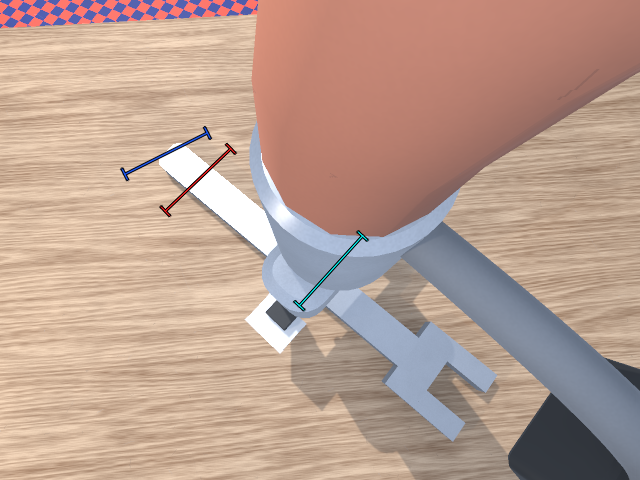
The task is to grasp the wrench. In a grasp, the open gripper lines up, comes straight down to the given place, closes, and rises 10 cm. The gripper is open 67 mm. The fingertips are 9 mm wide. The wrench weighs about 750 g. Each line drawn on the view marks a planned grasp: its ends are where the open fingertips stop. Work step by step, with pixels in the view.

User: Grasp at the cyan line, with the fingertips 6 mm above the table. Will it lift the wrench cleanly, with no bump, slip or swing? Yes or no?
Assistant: Open fingertips: (299, 305) and (362, 235)
Way in: clear.
The fingers overlap it by 8 mm from their tips.
Width at the pads: 22 mm
Once gripped, the pads press on it head-on.
Weight: about 750 g
Center of mass: (323, 282), 2 mm horizontally from the middle of where it's gripped
The pads can hold that.
Answer: Yes
